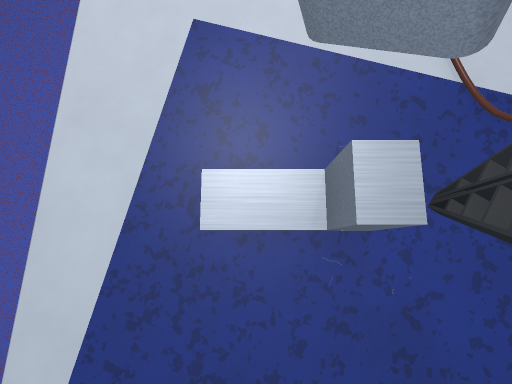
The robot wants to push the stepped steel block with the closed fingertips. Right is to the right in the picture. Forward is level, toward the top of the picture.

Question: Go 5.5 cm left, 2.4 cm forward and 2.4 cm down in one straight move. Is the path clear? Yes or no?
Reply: No
